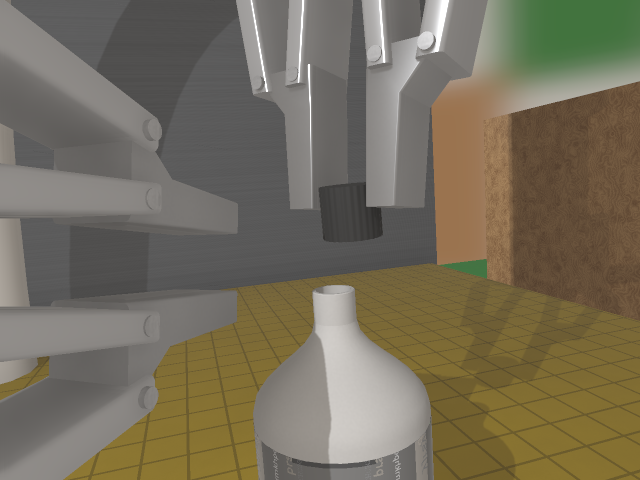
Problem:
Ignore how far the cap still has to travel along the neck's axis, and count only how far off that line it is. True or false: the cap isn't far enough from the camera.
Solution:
False

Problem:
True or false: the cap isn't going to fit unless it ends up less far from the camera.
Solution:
True

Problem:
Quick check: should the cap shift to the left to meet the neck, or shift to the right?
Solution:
It should shift to the left.

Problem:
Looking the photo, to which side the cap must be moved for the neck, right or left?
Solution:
Left

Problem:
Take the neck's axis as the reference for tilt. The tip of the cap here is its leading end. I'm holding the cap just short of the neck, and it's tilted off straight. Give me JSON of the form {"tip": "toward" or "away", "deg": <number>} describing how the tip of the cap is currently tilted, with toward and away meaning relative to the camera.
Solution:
{"tip": "away", "deg": 3}
